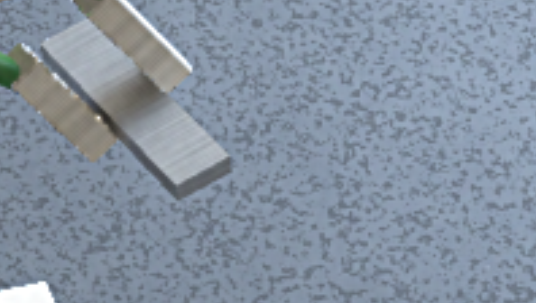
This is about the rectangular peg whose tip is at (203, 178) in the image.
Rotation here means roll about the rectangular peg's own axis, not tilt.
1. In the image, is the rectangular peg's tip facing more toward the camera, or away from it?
toward

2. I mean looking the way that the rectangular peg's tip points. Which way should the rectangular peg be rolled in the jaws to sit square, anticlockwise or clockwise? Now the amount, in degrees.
clockwise, 25 degrees

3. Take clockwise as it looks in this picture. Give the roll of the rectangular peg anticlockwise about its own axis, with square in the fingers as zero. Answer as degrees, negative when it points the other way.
-25
